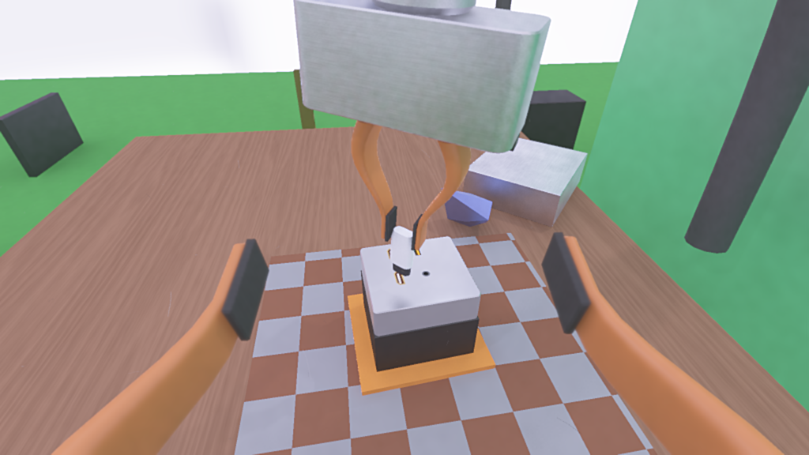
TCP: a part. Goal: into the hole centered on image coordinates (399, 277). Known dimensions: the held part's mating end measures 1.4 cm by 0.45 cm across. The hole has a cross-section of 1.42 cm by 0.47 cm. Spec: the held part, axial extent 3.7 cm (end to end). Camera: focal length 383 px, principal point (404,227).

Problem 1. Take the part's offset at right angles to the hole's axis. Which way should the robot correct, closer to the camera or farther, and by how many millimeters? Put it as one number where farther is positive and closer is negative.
+11 mm
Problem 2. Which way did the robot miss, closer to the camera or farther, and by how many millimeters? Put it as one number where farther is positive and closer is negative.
-11 mm
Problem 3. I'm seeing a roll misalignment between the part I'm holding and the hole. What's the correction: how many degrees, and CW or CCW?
43° CW
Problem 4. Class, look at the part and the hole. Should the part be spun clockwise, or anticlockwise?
clockwise
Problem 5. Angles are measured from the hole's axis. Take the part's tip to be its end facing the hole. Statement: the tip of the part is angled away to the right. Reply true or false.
false
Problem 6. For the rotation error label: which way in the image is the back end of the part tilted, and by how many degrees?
Right, 3°
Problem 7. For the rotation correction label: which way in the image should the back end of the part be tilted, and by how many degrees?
Left, 3°
